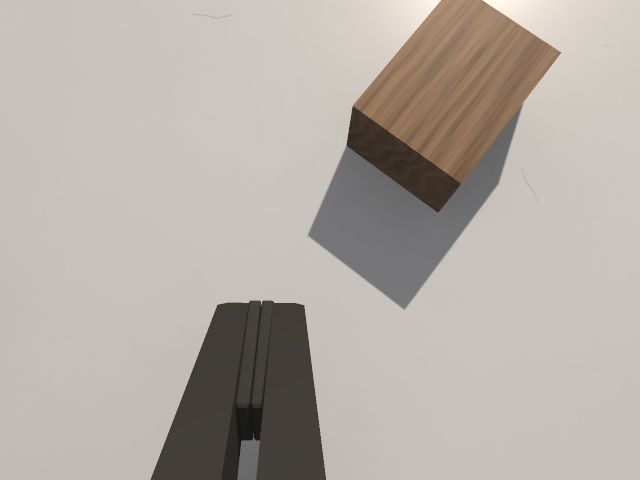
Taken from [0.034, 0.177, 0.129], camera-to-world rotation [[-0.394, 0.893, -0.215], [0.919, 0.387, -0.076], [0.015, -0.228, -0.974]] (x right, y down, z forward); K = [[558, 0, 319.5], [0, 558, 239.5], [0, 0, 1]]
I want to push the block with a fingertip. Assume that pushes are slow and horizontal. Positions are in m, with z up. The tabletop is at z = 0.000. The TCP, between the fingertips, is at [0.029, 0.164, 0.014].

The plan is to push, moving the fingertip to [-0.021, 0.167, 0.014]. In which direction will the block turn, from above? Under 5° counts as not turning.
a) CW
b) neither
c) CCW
a
